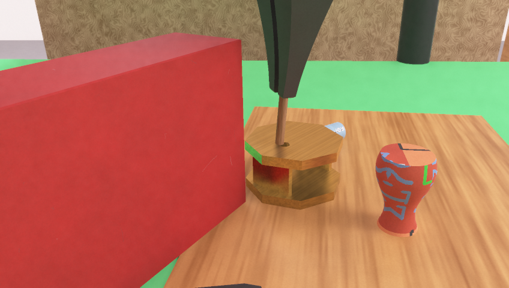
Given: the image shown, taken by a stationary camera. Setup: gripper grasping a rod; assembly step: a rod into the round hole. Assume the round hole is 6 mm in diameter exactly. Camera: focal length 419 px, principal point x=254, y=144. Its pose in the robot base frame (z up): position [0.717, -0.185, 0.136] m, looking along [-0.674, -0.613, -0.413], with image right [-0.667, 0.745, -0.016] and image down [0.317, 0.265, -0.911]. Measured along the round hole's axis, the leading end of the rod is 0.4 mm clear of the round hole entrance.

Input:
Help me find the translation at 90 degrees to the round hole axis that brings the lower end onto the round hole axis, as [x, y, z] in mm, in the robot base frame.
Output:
[-1.1, 2.9, 0.0]
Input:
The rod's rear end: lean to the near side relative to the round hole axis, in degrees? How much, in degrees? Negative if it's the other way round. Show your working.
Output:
If it were straight, the rod would be seen about 66° from end-on
It's seen about 65° from end-on
Its rear end leans 66 - 65 = 1° to the near side, so its lower end points to the far side
So: +1
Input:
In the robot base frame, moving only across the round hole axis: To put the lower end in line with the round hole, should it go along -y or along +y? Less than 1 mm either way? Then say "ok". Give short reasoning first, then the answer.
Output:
Move right ≈ 3.0 mm, along [-0.62, 0.79, 0.00]
Move to the far side ≈ -1.0 mm, along [-0.79, -0.62, 0.00]
y: 3.0 × 0.79 + -1.0 × -0.62 = 3.0 mm
So: +y
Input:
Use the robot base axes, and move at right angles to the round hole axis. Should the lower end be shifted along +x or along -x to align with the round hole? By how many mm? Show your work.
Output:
Move right ≈ 3.0 mm, along [-0.62, 0.79, 0.00]
Move to the far side ≈ -1.0 mm, along [-0.79, -0.62, 0.00]
x: 3.0 × -0.62 + -1.0 × -0.79 = -1.1 mm
So: -x, 1.1 mm
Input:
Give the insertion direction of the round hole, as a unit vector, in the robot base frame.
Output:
[0.00, 0.00, -1.00]
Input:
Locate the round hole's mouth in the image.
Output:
x=284, y=144
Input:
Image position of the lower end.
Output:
x=279, y=143
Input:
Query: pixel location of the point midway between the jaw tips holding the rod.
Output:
x=282, y=93
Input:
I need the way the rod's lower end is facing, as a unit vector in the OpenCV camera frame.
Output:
[-0.06, 0.90, 0.43]
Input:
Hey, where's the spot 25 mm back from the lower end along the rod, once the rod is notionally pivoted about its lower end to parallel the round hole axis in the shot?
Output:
x=279, y=103
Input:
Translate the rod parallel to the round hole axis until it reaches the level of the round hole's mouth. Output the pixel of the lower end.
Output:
x=279, y=143
